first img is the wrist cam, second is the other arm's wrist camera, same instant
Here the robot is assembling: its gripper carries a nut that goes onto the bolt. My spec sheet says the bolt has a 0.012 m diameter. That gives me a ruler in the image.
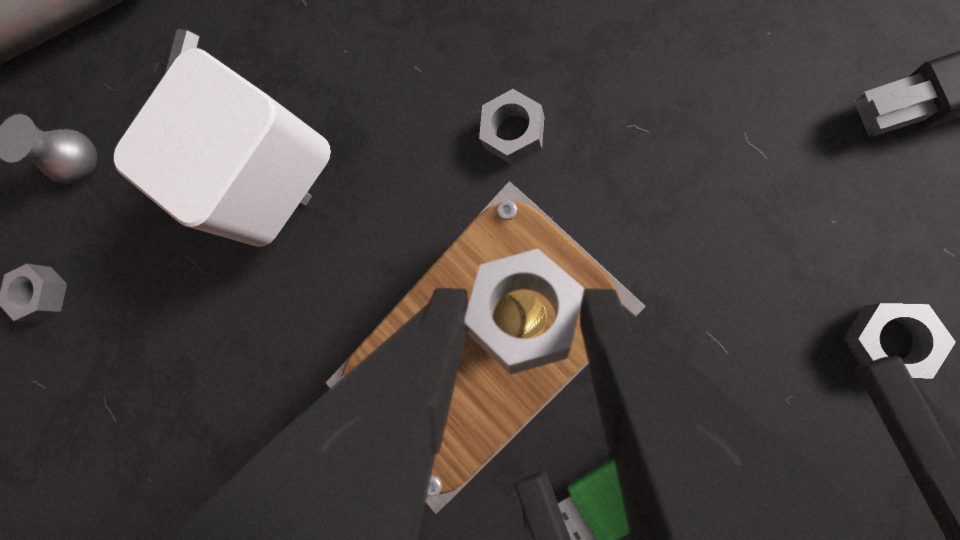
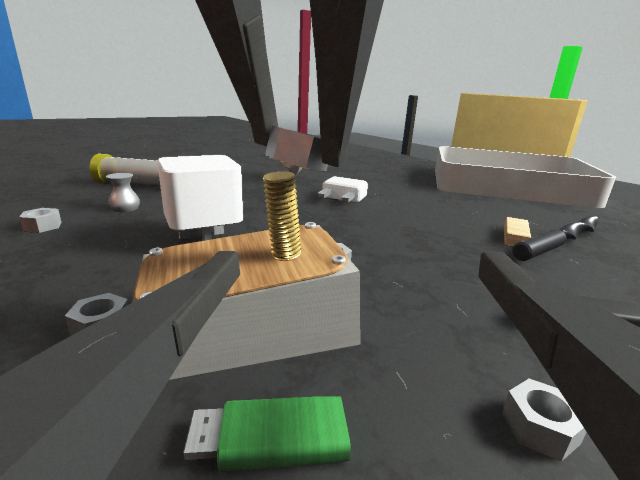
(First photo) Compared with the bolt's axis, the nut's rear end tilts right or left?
Right
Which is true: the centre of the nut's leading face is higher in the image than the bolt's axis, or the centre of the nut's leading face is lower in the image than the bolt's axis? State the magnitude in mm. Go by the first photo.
0 mm
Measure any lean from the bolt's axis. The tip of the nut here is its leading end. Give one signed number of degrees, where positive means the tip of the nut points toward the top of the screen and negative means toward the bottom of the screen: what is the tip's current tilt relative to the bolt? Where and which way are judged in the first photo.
-17
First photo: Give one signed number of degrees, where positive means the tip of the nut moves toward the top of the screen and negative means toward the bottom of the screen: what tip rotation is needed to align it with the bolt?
17
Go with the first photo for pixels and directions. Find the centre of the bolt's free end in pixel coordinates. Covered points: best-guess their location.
[494, 320]
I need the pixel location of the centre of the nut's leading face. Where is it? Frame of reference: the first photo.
[523, 319]
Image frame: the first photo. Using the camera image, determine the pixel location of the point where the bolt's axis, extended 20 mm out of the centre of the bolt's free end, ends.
[466, 323]
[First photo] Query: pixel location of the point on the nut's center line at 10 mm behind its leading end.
[524, 305]
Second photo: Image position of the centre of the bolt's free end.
[279, 175]
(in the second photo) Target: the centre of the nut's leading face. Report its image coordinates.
[295, 163]
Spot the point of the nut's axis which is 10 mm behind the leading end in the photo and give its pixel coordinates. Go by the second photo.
[302, 134]
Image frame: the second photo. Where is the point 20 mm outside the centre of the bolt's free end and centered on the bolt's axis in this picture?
[273, 117]
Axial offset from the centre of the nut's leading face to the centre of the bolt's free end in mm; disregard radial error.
5 mm
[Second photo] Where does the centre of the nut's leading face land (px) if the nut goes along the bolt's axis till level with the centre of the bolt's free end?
[296, 176]
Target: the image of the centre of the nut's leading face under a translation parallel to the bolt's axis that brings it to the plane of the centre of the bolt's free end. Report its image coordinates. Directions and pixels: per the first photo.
[528, 319]
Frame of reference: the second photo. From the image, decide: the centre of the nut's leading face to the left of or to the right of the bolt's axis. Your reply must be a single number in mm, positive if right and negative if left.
6
